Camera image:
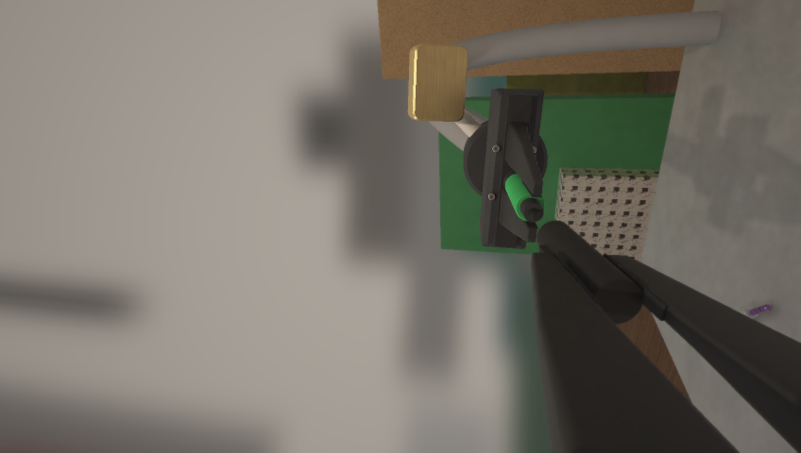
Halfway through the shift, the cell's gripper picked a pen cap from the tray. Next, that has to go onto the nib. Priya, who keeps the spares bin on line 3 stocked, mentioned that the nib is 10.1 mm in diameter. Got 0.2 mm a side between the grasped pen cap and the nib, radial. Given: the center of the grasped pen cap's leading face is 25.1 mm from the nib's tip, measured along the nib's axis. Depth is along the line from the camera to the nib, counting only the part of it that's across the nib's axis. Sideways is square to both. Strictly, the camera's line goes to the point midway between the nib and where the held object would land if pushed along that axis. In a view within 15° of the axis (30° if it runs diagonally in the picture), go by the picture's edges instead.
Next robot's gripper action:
Swing the pen cap's rear end 5.2 degrees to the left and 3.9 degrees nearer to the camera, pivoting on its leading end. Shift the pen cap 2 mm to the left and 3 mm nearer to the camera. Then push it straight on.

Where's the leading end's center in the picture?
(553, 236)

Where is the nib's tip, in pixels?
(536, 217)

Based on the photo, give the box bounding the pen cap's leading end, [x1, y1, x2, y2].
[536, 220, 571, 252]

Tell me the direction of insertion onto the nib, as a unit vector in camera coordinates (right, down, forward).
[0.13, -0.29, 0.95]

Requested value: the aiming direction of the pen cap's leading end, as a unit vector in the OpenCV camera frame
[0.02, -0.30, 0.95]

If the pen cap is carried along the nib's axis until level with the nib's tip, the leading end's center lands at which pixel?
(543, 219)

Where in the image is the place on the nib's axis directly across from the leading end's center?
(545, 234)
